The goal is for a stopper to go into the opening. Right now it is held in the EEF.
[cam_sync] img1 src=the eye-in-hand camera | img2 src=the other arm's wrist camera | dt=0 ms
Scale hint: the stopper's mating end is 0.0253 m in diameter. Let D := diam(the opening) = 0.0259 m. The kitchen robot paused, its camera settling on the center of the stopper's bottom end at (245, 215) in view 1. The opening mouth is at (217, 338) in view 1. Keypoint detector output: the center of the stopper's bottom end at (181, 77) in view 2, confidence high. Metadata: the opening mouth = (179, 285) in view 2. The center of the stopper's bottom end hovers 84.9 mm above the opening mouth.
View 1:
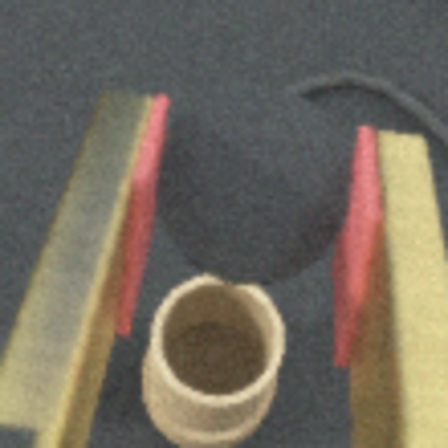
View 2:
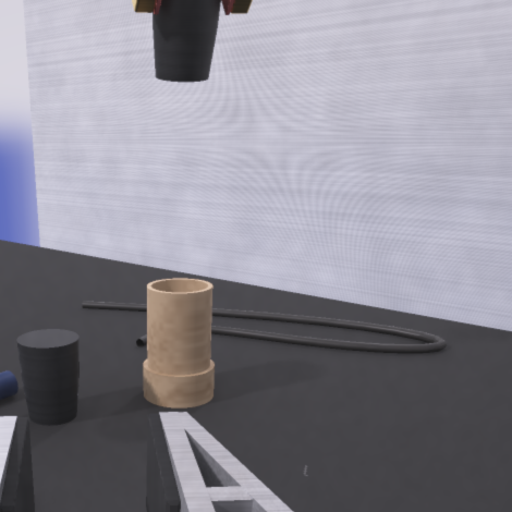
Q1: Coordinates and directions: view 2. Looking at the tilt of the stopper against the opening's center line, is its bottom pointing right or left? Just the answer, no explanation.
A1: left

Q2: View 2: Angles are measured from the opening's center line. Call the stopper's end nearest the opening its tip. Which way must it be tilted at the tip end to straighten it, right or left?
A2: right

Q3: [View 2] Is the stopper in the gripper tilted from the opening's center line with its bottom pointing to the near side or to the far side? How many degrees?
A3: far side, 12°

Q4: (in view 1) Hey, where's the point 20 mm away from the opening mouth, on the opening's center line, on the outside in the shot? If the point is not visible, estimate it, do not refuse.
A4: (223, 316)

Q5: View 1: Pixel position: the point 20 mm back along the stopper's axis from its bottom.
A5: (249, 198)

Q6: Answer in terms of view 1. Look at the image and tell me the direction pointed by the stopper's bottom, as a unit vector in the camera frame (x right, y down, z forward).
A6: [-0.03, 0.20, 0.98]

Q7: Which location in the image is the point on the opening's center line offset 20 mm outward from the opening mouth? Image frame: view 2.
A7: (180, 240)

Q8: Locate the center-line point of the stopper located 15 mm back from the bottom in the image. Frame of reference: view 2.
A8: (184, 35)

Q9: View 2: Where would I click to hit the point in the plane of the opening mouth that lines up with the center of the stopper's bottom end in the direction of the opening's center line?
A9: (179, 285)

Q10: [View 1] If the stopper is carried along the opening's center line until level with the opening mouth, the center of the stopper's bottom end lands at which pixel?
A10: (218, 338)

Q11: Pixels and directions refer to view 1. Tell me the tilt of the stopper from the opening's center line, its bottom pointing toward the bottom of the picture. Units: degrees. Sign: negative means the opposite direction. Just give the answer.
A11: -12

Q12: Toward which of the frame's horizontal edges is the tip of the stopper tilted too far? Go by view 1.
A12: Toward the top edge

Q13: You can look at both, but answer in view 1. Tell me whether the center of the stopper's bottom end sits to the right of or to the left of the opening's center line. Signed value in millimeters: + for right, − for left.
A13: 0.0
